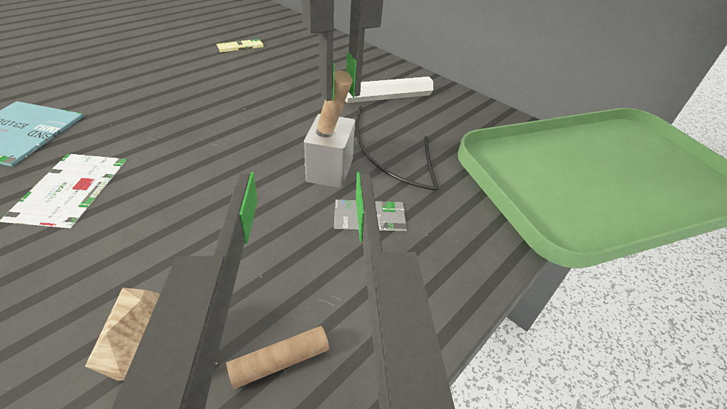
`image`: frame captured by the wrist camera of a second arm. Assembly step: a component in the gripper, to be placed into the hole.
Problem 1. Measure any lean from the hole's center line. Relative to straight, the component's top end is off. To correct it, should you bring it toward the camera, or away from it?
away
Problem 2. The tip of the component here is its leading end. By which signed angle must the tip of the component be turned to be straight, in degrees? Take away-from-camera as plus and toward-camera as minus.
-17°
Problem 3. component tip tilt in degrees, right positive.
-13
